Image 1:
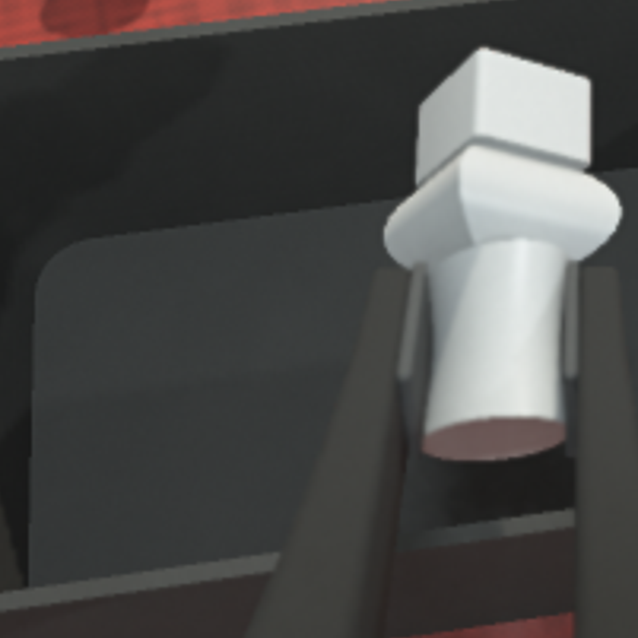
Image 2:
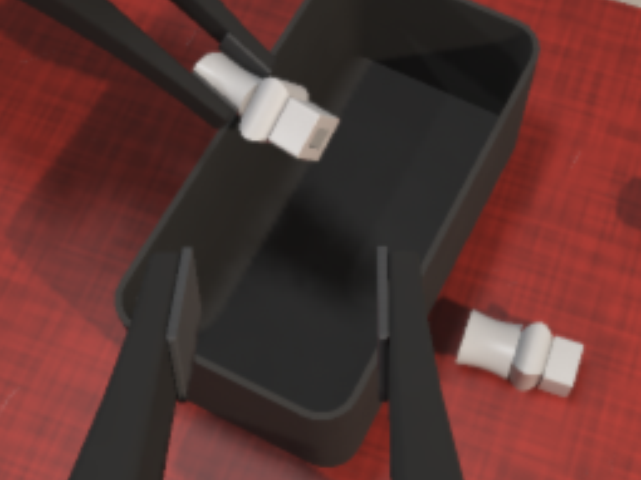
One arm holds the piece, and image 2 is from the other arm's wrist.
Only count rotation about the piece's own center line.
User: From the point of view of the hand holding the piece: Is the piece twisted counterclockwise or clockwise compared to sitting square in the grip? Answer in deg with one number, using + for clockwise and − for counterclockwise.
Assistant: 31

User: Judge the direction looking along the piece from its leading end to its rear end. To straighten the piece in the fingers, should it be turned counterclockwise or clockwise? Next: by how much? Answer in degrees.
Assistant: clockwise, 31°

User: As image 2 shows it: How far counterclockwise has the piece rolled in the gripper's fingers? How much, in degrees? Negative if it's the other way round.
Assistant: 31
